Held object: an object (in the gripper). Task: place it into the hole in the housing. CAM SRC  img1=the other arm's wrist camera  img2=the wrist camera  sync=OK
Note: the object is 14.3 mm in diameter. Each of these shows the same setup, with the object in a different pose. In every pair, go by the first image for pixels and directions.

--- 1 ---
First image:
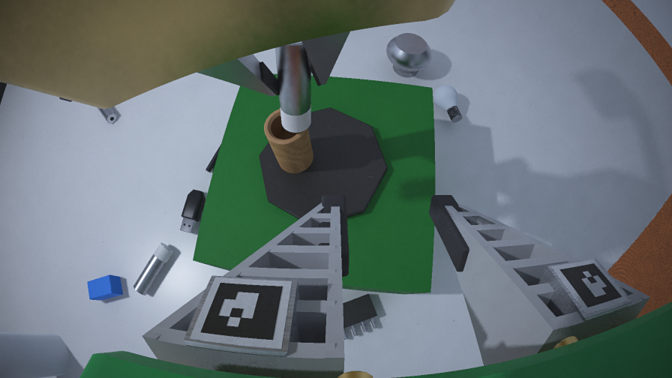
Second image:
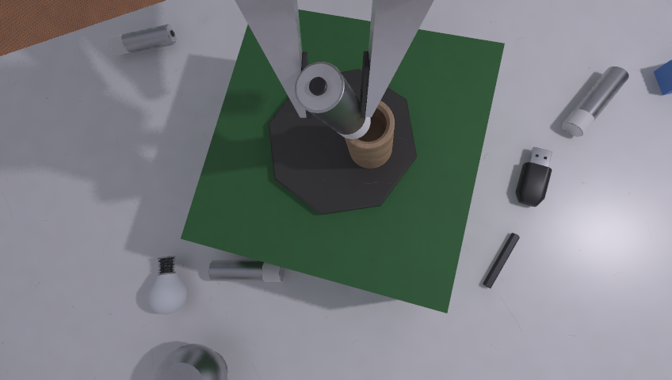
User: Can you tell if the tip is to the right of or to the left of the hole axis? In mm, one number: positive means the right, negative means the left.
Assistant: 5.7
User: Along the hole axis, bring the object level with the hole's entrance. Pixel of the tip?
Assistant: (296,123)
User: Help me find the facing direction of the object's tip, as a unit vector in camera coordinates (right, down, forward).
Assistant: [-0.07, 0.49, 0.87]

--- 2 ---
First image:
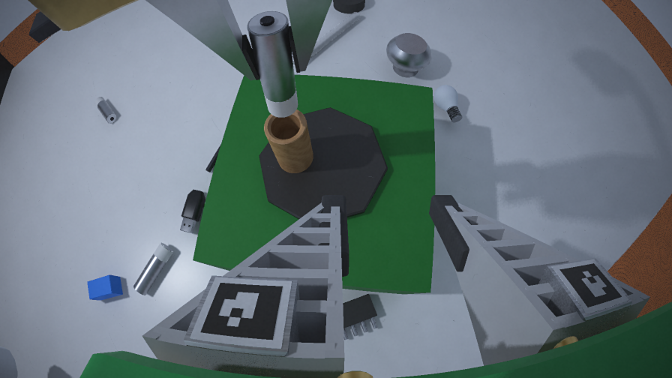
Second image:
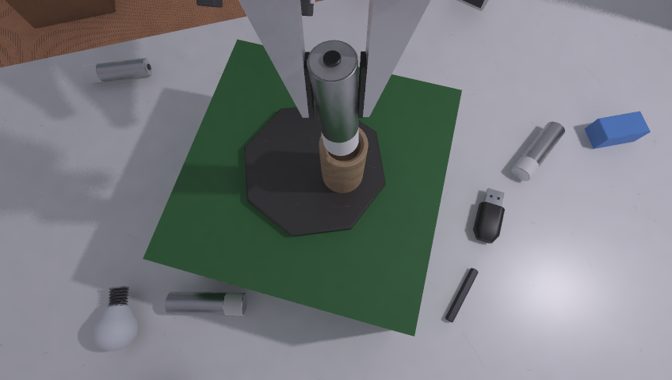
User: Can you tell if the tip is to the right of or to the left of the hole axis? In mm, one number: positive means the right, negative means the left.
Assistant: 1.8
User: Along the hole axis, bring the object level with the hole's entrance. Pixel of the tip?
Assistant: (286,118)
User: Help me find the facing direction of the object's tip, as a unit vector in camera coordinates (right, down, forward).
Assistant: [-0.03, 0.35, 0.94]

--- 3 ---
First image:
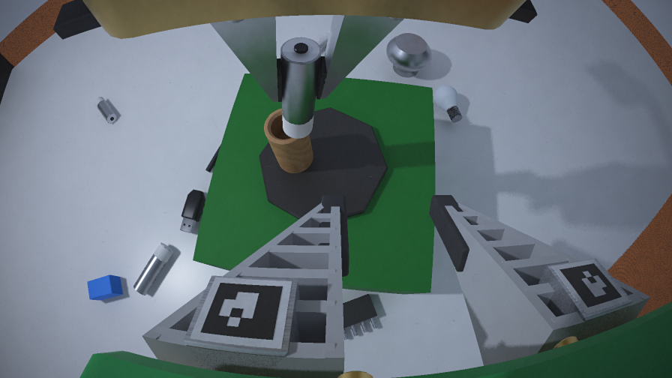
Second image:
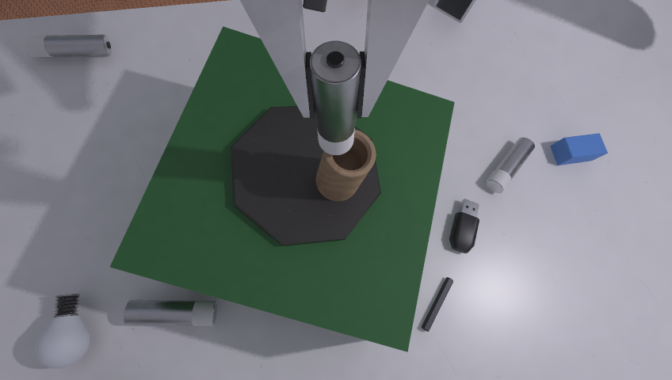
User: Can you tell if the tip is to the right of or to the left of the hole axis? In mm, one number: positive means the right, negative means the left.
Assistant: 5.7
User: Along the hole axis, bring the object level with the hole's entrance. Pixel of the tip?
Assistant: (298,129)
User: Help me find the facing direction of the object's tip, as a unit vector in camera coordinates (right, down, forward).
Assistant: [-0.13, 0.36, 0.92]

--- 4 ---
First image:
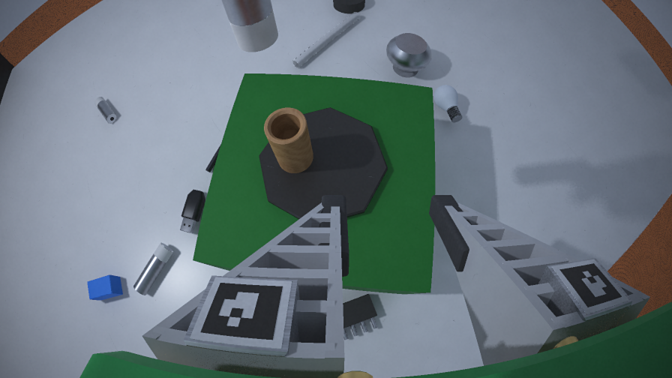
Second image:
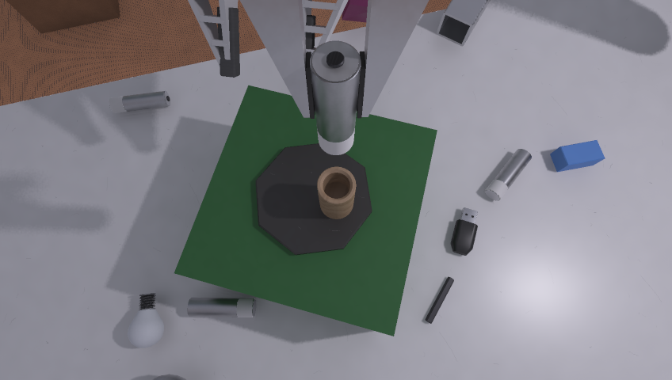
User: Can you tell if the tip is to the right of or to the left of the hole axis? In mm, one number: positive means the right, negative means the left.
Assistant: 0.0
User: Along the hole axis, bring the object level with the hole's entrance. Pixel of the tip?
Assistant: (285,124)
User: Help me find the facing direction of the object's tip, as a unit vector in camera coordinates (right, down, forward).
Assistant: [0.03, 0.34, 0.94]

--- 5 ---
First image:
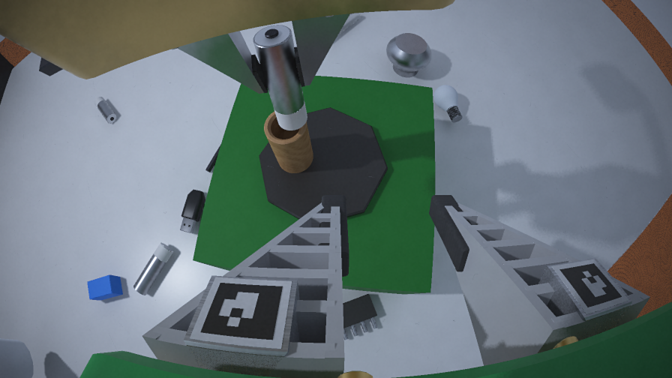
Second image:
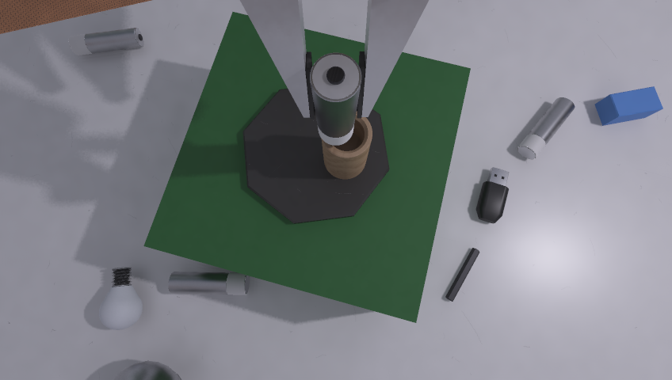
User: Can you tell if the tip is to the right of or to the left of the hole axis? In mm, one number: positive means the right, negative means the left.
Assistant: 4.4
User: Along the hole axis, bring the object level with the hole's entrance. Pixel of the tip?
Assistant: (294,123)
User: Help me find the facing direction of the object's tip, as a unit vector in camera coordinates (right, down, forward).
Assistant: [0.04, 0.43, 0.90]

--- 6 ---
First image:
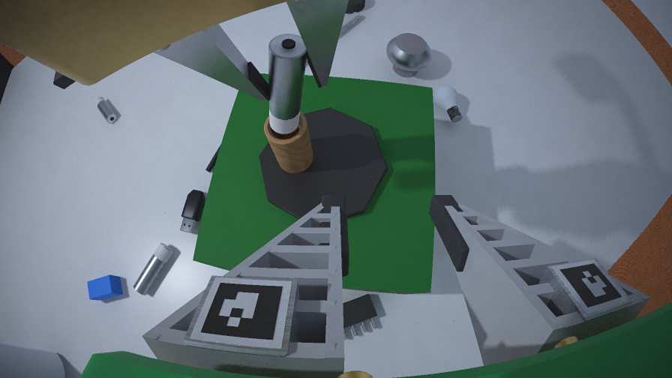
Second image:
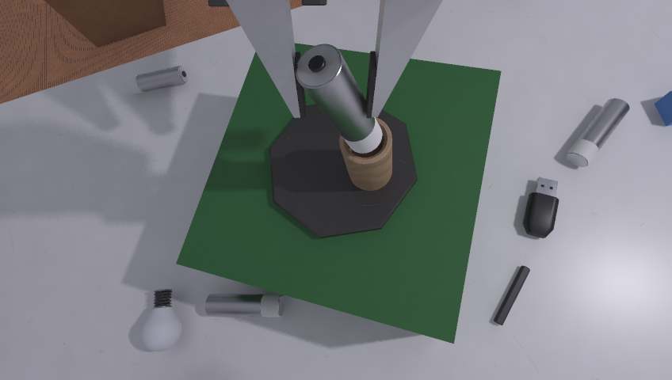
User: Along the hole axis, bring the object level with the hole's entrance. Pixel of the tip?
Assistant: (284,124)
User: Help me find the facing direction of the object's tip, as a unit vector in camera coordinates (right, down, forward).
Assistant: [-0.17, 0.37, 0.91]
